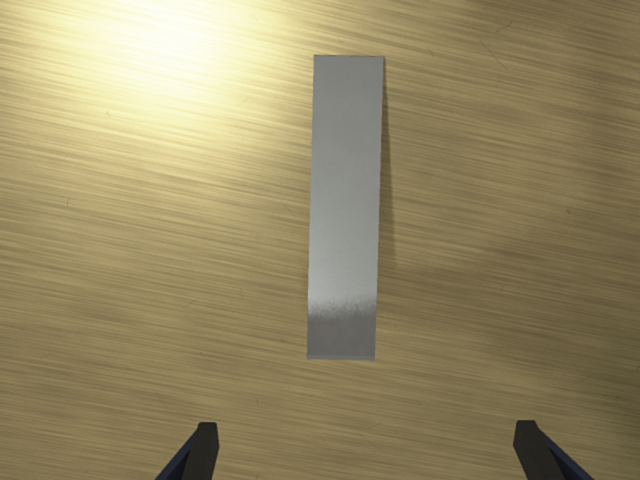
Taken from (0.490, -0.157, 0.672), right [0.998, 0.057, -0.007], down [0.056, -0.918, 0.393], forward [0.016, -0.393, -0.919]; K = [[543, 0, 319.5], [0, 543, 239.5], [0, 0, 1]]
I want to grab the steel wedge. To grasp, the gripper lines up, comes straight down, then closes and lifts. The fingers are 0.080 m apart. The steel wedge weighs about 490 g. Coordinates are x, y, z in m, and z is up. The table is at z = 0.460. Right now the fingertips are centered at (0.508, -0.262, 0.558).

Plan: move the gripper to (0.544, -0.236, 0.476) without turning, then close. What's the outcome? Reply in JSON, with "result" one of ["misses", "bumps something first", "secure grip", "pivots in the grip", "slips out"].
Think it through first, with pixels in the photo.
Open fingertips: (345, 237) and (549, 234)
Their height above the table: 0.016 m
Way in: a finger hits the steel wedge at (335, 261).
Answer: {"result": "bumps something first"}
